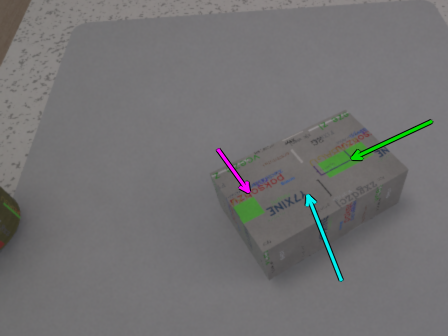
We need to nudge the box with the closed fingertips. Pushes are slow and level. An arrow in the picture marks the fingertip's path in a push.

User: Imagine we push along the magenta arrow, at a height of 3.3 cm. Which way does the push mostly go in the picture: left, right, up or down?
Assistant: down

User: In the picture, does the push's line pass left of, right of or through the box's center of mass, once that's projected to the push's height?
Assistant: Left of it

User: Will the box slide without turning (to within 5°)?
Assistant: No.
